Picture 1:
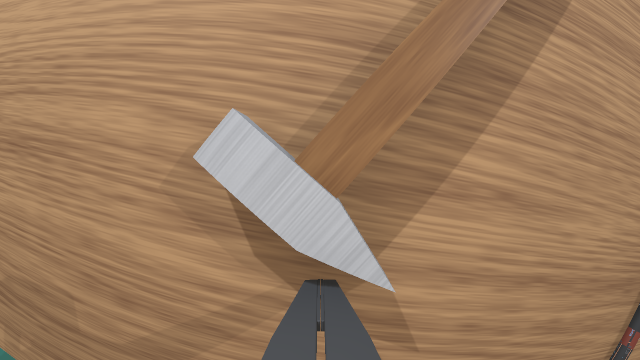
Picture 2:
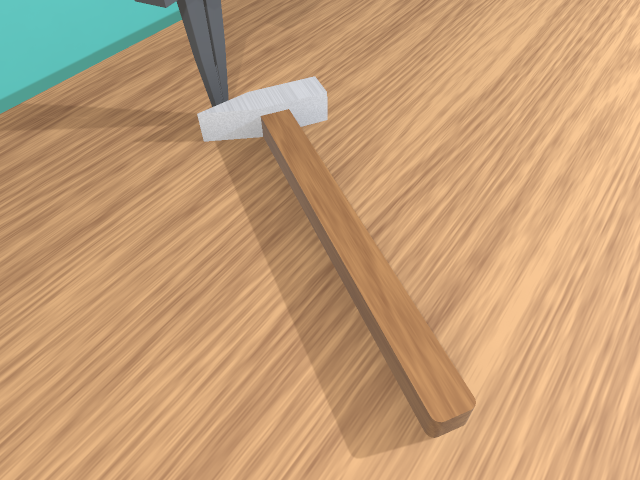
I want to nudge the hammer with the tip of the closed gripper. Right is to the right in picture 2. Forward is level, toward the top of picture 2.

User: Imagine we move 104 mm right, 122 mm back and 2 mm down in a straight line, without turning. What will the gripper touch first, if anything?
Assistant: The hammer
